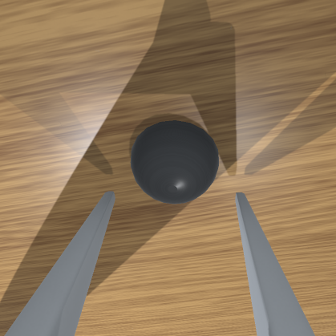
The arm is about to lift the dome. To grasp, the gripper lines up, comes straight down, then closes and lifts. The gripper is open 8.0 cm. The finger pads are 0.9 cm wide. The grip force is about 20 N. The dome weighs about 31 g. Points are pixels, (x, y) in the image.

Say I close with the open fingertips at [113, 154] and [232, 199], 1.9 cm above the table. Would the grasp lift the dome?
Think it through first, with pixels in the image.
Way in: clear.
The fingers overlap it by 1.1 cm from their tips.
They meet a corner or a slope.
That's too steep for friction to hold.
Answer: No.
